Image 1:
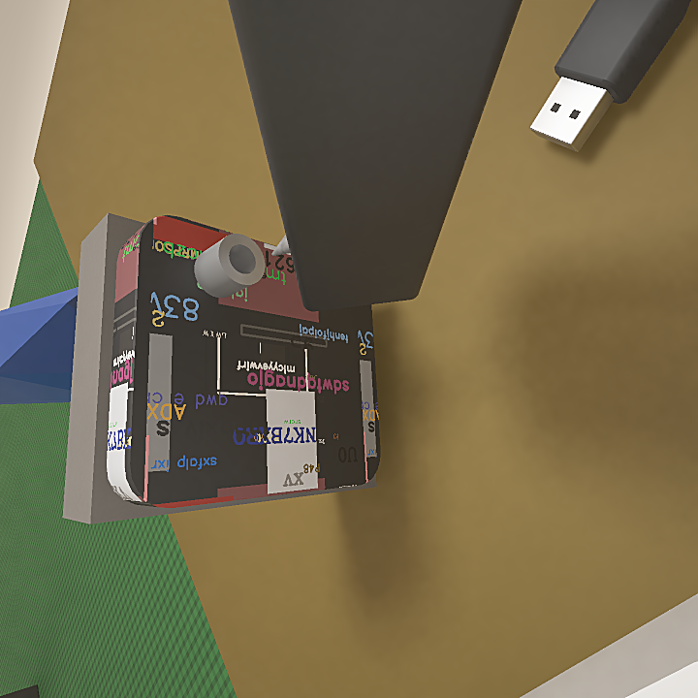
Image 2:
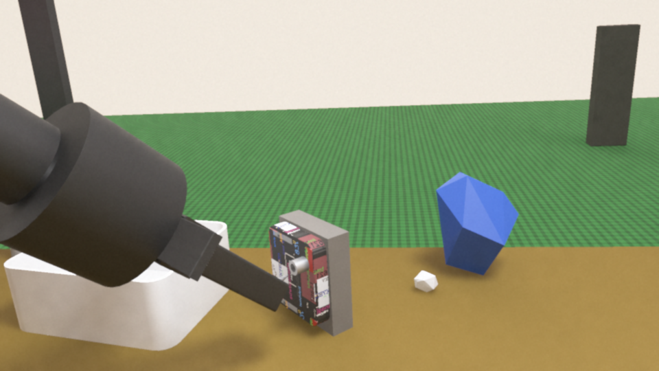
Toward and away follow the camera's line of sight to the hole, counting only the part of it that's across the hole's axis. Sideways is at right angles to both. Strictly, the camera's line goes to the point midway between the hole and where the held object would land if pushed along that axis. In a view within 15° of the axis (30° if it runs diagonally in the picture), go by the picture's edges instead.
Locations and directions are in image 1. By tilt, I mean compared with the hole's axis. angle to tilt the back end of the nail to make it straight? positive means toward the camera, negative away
+7°
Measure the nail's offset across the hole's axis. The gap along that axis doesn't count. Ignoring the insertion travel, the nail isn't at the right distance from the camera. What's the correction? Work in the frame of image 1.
Bring it closer to the camera.
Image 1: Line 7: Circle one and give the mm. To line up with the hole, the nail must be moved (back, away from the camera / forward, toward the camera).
Forward, toward the camera, 3.4 mm
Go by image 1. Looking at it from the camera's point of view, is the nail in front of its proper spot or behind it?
behind
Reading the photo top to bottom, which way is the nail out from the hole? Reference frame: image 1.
Toward the bottom
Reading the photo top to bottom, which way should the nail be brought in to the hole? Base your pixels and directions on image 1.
Toward the top
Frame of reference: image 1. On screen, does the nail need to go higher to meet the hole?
Yes
